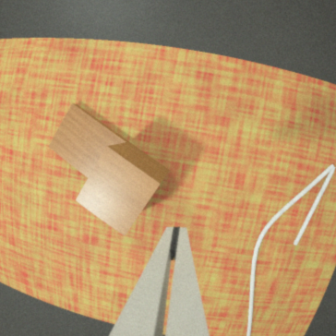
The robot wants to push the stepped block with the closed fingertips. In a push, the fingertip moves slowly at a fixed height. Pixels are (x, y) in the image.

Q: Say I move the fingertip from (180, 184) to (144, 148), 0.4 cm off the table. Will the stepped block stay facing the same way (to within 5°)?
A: No
